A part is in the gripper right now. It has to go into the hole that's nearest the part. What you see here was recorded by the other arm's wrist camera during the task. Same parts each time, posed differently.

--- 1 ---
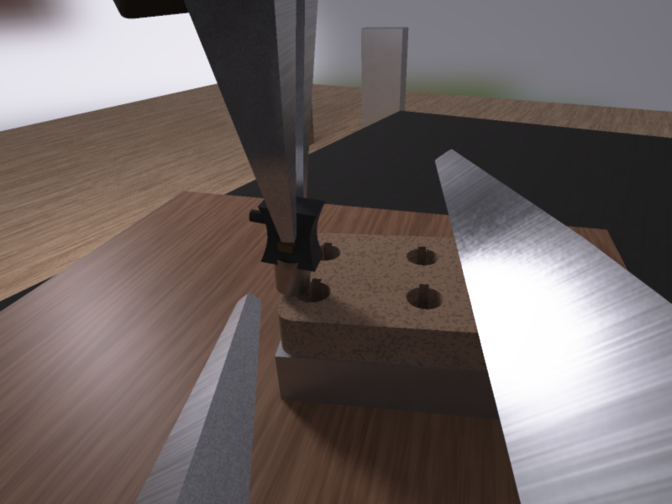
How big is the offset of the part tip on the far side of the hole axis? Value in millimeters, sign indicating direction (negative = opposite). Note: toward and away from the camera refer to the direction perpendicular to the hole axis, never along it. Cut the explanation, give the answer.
2
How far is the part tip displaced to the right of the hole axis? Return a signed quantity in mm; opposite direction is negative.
-9
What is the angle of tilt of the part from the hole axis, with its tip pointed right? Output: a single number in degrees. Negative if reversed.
-4.5
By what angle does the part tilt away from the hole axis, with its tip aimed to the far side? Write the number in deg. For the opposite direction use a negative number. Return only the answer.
3.3
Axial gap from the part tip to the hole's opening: 3 mm

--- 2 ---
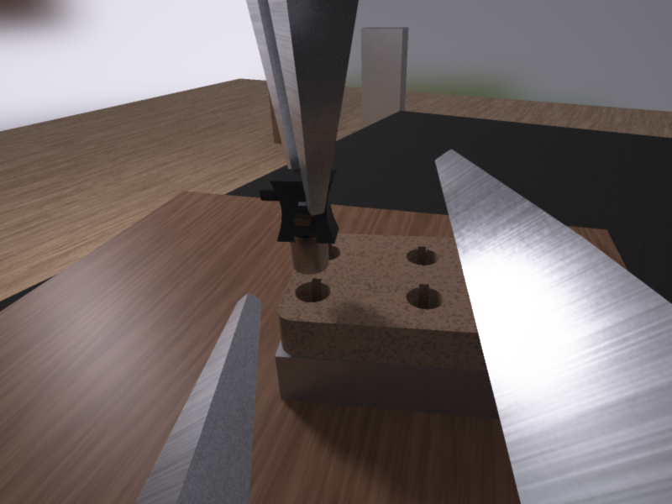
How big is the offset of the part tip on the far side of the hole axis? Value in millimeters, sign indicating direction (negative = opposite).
0
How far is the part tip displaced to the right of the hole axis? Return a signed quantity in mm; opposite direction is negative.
0
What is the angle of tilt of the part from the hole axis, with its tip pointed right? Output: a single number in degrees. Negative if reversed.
0.0
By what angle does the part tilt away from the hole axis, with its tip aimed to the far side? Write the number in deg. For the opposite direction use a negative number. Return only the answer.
0.1
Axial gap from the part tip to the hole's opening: 15 mm

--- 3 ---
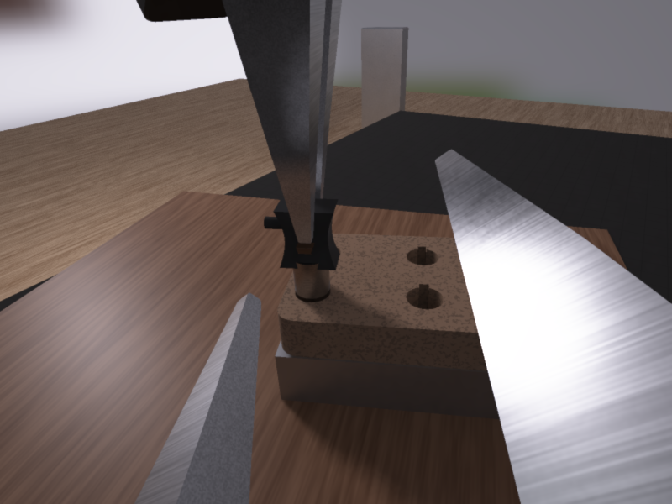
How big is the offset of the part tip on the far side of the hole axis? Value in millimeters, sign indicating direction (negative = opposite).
0
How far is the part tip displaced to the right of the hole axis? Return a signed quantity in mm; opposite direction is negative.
0
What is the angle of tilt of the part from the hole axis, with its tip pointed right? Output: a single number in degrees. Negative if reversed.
0.0
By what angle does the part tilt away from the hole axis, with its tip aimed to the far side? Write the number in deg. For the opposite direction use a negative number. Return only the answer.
0.0
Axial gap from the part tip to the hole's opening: 2 mm

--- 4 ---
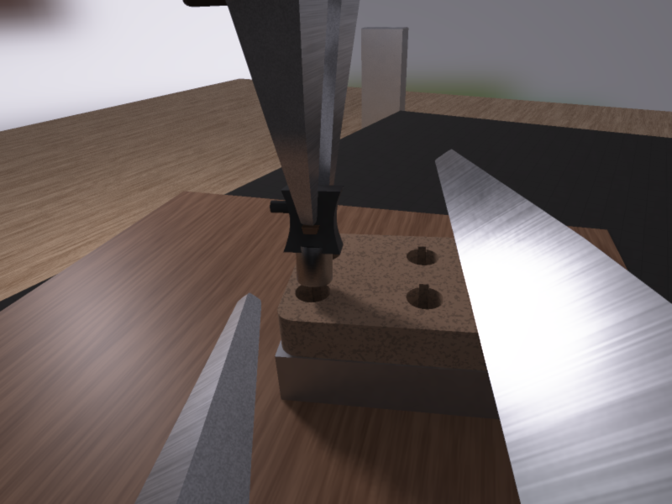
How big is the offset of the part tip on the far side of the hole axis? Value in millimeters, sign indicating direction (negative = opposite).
-1
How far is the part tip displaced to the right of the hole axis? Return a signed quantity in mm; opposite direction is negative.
1
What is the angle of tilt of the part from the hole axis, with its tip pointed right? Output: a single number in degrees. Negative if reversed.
-3.0
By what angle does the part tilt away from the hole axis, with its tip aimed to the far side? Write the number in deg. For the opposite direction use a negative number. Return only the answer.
-11.0
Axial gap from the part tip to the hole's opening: 8 mm

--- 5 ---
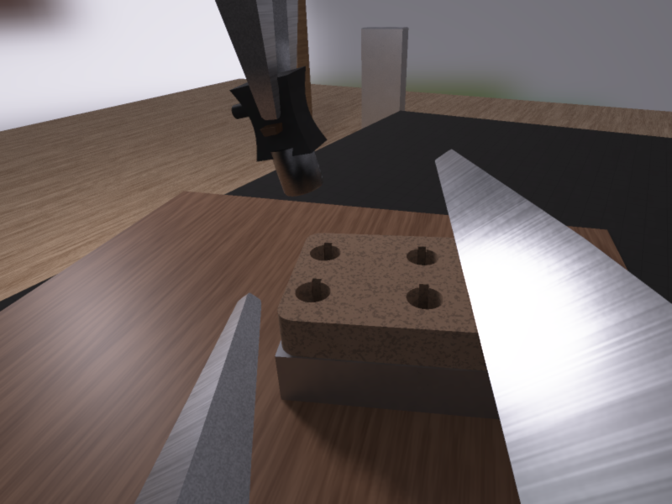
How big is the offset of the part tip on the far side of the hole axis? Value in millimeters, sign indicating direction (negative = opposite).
-3
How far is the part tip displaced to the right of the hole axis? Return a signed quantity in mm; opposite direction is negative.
0
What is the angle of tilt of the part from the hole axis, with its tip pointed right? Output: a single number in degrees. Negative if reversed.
13.6
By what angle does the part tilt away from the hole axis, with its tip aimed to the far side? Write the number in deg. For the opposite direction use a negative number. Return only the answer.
-3.0
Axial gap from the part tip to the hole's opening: 55 mm

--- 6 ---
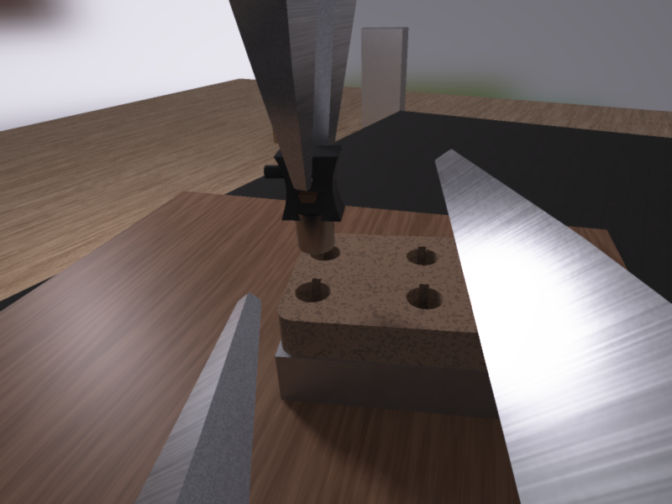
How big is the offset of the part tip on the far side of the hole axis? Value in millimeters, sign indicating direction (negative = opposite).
0
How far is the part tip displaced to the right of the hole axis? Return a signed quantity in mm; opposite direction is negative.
3
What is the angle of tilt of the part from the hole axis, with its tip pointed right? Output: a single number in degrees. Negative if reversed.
0.7
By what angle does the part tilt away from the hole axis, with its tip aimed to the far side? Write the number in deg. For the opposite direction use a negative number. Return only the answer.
0.4
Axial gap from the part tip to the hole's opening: 26 mm
